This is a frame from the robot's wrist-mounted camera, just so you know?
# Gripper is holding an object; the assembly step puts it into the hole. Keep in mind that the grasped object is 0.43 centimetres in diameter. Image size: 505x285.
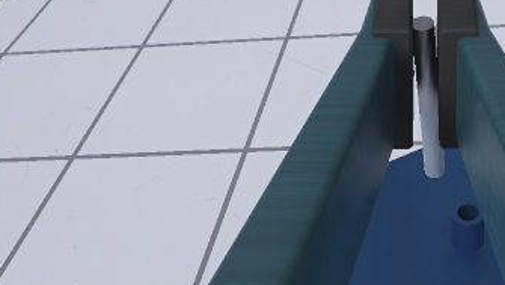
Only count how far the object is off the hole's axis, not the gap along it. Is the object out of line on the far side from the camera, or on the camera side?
On the camera side, 0.9 mm.
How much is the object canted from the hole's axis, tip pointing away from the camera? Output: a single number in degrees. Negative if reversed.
6
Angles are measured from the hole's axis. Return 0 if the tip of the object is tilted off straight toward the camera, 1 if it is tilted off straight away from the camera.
1
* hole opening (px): (467, 212)
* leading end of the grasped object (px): (434, 170)
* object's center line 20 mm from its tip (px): (429, 101)
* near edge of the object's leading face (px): (434, 178)
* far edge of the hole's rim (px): (467, 204)
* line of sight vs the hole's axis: 44 deg
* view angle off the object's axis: 41 deg
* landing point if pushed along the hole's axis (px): (435, 215)
